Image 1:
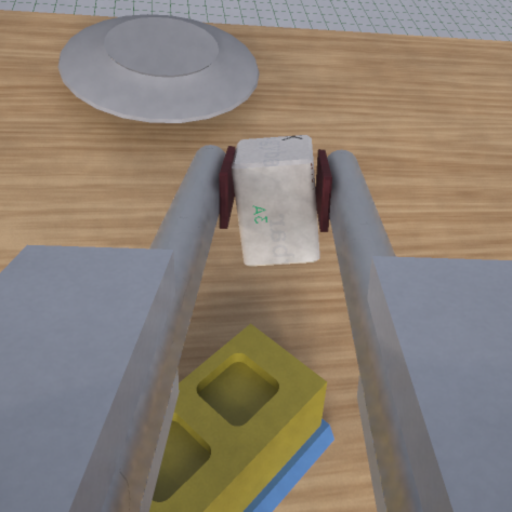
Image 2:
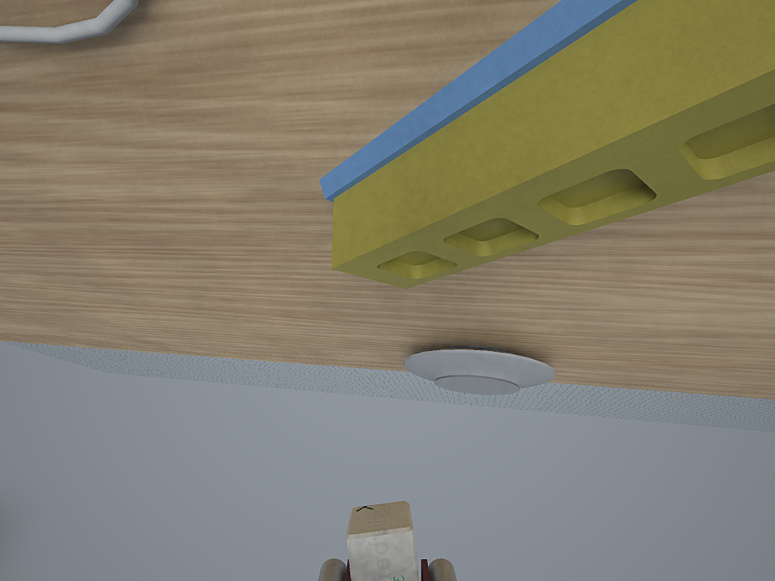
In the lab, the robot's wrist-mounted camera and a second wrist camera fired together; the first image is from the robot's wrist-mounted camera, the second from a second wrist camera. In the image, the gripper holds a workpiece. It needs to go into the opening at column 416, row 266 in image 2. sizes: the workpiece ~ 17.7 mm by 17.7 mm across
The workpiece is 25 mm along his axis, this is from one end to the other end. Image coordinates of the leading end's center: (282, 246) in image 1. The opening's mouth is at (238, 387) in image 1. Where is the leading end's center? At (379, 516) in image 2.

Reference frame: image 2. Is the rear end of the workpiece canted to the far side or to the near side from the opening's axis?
Far side

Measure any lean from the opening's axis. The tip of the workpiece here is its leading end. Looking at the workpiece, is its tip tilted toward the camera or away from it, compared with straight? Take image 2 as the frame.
toward

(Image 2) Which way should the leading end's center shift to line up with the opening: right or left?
Right

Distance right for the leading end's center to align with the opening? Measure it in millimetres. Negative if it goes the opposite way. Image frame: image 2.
12.3

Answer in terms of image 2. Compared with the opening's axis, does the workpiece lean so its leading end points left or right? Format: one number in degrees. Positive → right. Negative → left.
-7

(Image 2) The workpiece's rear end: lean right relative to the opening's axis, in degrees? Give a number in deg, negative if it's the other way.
7

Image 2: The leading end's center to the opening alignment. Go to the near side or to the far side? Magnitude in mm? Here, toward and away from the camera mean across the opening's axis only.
12.1 mm to the far side

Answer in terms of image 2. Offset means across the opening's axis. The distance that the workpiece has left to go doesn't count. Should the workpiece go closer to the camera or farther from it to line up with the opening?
Farther
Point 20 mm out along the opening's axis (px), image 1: (237, 352)
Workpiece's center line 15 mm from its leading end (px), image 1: (277, 190)
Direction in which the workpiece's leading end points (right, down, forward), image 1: [0.08, 0.91, 0.41]
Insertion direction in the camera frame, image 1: [-0.04, 0.79, 0.62]
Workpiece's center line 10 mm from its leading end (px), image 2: (383, 553)
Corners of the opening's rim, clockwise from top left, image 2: (372, 267), (416, 249), (461, 265), (416, 279)
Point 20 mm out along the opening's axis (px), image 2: (417, 320)
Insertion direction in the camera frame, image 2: [0.00, -0.96, 0.29]
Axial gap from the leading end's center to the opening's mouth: 78.7 mm
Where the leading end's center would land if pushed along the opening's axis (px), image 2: (380, 253)
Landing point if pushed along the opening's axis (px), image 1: (274, 420)

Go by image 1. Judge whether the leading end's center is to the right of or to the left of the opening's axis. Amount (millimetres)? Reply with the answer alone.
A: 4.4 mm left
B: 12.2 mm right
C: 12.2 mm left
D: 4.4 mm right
B

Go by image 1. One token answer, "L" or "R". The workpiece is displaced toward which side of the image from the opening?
R
